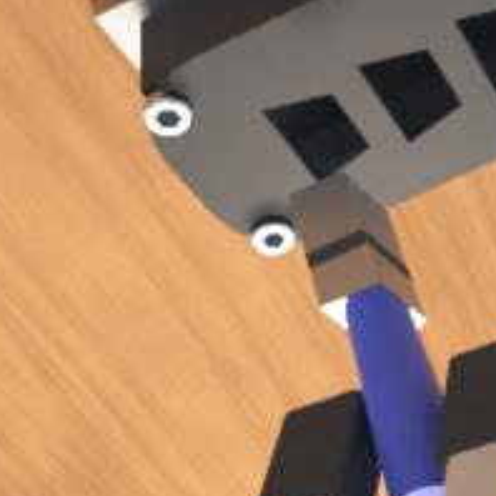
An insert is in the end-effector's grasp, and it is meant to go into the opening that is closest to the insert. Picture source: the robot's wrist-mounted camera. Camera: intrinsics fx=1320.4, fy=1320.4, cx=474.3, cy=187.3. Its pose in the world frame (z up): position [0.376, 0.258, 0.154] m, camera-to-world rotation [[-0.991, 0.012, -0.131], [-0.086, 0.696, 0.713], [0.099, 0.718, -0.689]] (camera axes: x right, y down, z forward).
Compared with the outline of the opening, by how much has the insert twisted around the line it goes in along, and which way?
Anticlockwise, 8°.
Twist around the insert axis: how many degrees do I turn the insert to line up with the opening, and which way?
8°, clockwise
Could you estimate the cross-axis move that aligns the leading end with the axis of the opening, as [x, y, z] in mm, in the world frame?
[1.0, 3.5, 0.2]
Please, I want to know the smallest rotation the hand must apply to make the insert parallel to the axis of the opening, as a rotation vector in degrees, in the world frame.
[-2, 6, 0]
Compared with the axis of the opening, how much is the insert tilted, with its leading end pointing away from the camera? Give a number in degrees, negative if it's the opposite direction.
1
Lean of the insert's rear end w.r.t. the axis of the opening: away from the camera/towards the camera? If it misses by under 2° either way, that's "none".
none
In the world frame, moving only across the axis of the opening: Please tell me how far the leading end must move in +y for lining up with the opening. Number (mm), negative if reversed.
4
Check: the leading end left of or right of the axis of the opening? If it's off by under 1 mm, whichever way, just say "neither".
Right
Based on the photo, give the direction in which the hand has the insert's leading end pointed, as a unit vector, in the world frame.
[0.18, 0.08, -0.98]
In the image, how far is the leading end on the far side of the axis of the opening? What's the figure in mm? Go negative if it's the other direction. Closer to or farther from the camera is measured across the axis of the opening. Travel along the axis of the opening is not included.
-3
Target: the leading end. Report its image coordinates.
[342, 205]
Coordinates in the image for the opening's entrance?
[321, 134]
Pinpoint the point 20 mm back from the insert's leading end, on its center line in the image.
[378, 317]
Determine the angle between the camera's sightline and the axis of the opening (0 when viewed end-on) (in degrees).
42
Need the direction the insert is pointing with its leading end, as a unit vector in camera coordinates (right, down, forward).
[-0.28, -0.65, 0.71]
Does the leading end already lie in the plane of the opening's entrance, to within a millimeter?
No
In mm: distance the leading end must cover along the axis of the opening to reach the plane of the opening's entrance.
18 mm
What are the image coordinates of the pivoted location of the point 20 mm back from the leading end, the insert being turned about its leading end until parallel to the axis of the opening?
[360, 324]
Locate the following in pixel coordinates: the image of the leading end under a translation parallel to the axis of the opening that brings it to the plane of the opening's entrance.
[328, 115]
